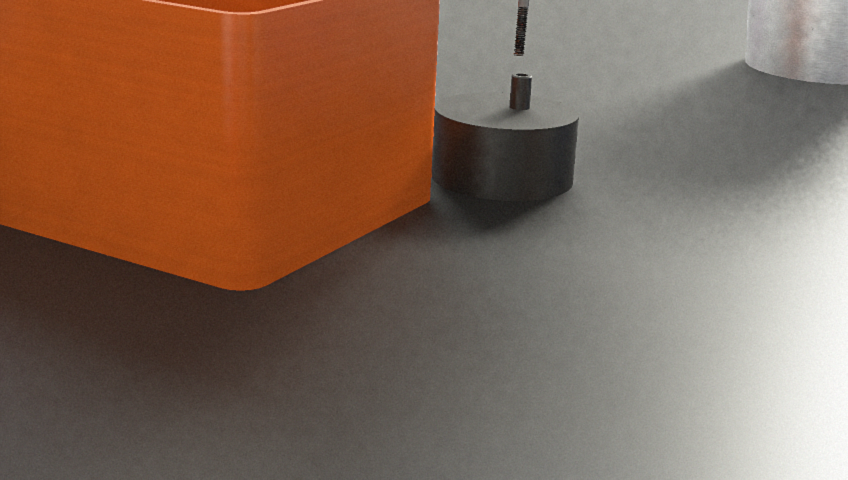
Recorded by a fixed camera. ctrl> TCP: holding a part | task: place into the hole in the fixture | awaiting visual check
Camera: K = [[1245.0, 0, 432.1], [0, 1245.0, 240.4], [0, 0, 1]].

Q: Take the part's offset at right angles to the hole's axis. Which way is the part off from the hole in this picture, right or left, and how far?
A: Left, 1.6 mm
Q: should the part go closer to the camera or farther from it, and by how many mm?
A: farther from the camera, 3.0 mm
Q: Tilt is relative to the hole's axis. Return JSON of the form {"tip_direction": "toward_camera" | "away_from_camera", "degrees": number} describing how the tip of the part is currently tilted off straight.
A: {"tip_direction": "toward_camera", "degrees": 15}
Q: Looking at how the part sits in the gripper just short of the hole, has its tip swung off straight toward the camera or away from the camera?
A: Its tip has swung 15° toward the camera.
